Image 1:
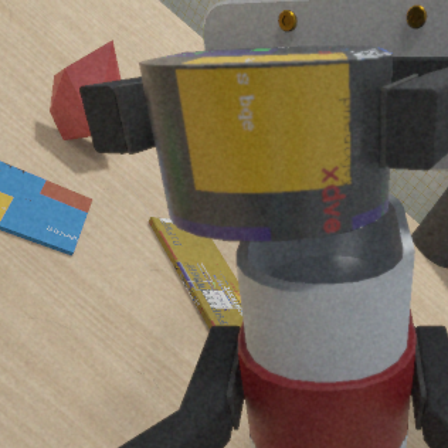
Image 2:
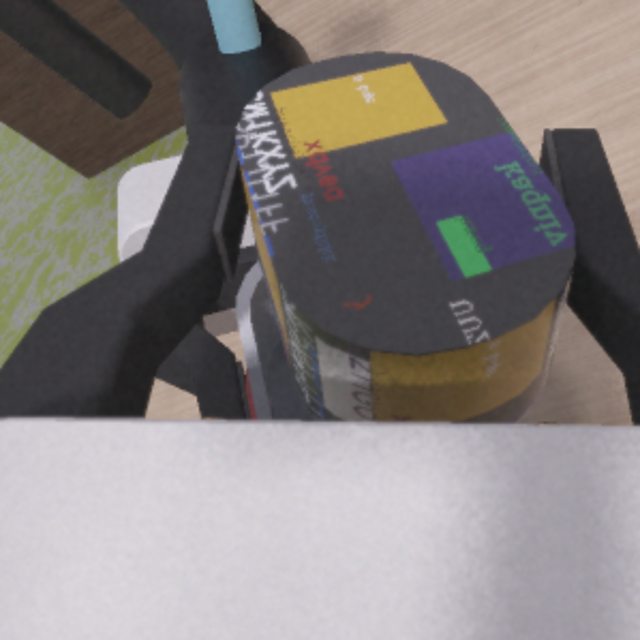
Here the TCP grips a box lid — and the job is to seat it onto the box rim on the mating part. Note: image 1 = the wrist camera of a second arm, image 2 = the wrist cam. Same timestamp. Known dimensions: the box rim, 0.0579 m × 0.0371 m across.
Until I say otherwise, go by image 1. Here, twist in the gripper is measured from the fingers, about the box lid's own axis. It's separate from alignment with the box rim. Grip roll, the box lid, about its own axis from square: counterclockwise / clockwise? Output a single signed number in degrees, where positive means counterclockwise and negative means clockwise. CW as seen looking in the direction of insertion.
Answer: +21
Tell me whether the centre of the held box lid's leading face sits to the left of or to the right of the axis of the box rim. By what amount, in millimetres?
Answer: Left, 9 mm
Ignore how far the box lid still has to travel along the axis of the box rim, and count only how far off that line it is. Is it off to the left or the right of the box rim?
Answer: left
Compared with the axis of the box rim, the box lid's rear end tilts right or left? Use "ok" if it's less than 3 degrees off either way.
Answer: ok
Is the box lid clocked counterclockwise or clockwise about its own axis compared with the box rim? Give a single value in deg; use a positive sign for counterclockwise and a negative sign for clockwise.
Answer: +2
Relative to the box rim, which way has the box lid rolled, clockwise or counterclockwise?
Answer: Counterclockwise
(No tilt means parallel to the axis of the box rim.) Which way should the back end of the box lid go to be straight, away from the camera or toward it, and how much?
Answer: Toward the camera, 5 degrees.
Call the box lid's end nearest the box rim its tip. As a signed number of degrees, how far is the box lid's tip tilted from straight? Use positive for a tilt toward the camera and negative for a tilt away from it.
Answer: +5°
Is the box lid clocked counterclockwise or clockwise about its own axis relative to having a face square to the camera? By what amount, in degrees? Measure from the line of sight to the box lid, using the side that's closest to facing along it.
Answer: Clockwise, 5 degrees
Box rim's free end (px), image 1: (326,227)
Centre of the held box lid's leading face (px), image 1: (285,190)
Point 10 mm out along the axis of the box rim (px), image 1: (326,184)
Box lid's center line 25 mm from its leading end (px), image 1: (274,57)
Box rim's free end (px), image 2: (353,340)
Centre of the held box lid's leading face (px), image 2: (395,282)
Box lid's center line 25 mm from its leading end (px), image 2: (394,176)
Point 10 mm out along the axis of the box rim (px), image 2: (348,301)
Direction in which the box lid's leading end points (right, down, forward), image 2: [0.00, 0.74, 0.67]
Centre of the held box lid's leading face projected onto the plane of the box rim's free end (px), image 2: (398,318)
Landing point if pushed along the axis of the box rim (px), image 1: (287,230)
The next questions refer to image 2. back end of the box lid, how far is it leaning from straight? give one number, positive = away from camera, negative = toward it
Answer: -4°
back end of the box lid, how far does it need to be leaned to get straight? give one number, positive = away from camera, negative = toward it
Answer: +4°
